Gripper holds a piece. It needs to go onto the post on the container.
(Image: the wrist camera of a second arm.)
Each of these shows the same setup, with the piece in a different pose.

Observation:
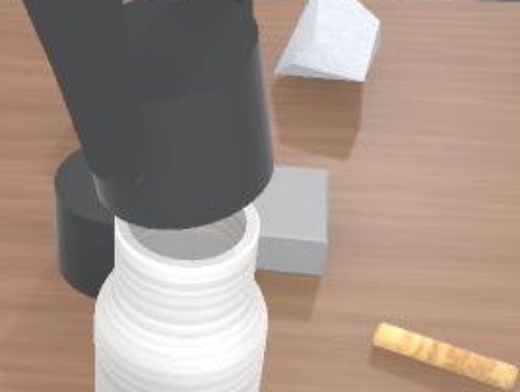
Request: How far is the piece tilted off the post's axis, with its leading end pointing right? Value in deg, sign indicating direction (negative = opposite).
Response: 11

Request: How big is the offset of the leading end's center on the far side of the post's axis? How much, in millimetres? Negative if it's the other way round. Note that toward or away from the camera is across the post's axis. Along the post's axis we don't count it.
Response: 2

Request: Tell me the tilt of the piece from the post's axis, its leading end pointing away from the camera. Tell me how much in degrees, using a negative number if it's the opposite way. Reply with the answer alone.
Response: 0
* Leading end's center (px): (184, 170)
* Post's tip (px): (186, 219)

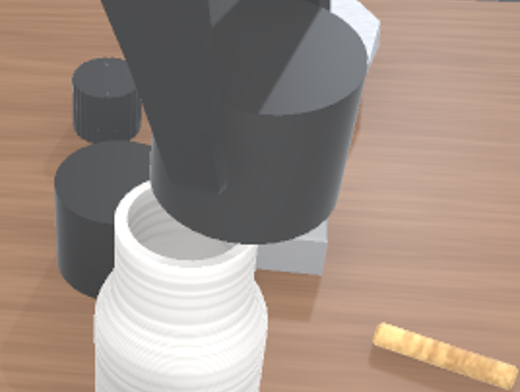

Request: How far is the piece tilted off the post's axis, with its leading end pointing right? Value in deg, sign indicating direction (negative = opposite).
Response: -2

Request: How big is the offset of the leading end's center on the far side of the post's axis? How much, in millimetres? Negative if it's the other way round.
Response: -3

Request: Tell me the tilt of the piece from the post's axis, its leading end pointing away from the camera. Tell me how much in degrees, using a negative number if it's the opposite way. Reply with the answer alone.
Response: 2
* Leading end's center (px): (243, 179)
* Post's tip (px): (186, 219)

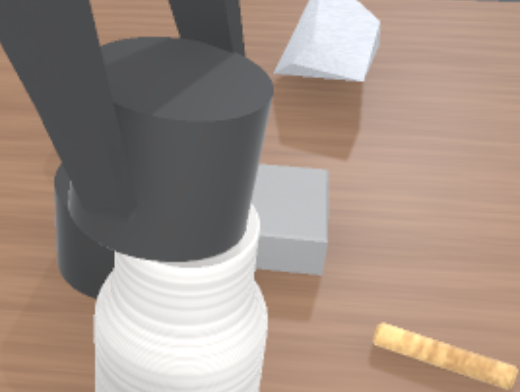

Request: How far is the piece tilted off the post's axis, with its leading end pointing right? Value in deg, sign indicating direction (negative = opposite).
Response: -5

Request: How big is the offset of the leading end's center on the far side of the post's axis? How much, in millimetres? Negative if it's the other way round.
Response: -2

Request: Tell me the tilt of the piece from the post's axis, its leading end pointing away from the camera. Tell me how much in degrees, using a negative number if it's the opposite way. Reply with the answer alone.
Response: -10
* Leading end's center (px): (156, 212)
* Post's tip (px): (186, 219)

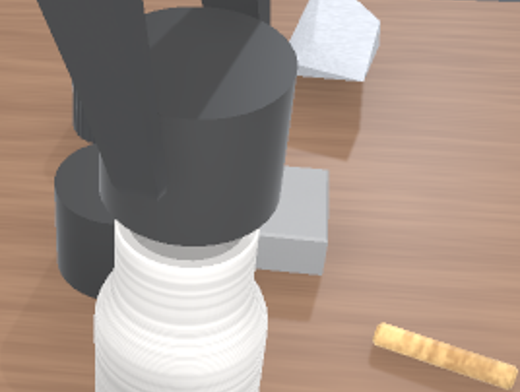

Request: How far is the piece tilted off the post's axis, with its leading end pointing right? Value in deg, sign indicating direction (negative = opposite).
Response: 0

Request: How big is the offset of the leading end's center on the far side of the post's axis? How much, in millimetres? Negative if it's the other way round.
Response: 0

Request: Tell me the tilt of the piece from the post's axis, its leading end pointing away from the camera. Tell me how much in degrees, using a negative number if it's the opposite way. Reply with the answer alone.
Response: 0
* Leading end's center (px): (189, 186)
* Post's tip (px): (186, 219)

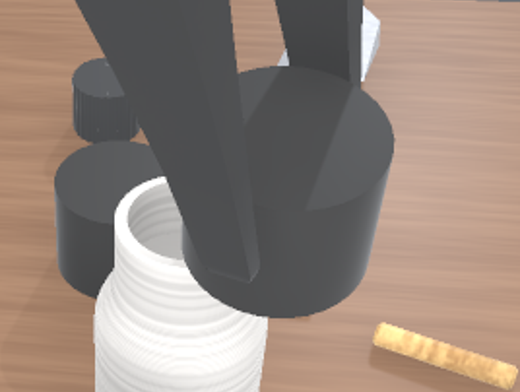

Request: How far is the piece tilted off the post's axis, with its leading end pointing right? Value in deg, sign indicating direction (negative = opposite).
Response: 1

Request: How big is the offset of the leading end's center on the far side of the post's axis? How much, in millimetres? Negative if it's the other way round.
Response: -7

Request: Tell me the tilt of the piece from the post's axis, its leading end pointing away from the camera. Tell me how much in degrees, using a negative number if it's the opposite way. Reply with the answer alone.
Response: 7
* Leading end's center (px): (274, 245)
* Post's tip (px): (186, 219)

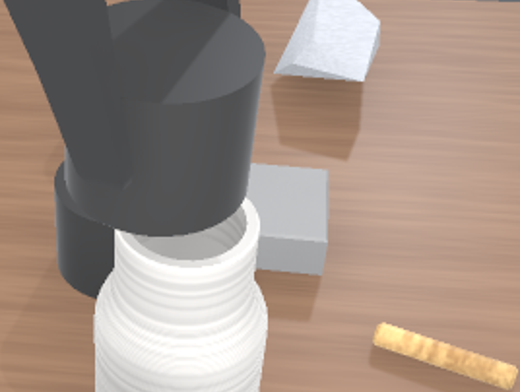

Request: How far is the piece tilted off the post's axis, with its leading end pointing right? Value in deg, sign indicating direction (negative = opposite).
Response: -1

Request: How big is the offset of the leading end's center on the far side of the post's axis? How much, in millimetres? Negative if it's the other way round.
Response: -1

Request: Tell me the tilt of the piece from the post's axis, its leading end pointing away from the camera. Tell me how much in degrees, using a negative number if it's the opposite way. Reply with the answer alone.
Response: -2
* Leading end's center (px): (156, 178)
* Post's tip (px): (186, 219)

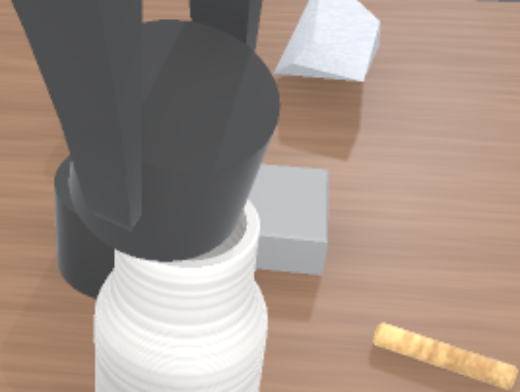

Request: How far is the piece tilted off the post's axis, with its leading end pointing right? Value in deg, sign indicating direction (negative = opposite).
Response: -8

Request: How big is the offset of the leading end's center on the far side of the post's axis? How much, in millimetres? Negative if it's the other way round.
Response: 2

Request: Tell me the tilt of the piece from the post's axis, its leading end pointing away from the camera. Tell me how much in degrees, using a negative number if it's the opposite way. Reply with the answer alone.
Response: 14
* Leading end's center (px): (156, 187)
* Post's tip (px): (186, 219)

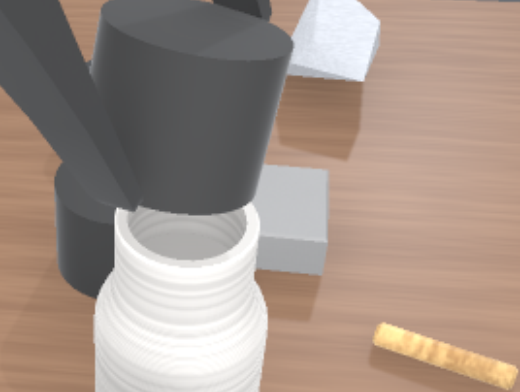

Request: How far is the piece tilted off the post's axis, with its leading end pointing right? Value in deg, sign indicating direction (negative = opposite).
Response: -9

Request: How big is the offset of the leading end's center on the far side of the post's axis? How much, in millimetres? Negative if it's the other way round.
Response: -1

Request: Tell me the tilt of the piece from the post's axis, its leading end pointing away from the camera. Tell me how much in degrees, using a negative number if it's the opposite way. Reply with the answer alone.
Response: -16
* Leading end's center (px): (164, 173)
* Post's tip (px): (186, 219)
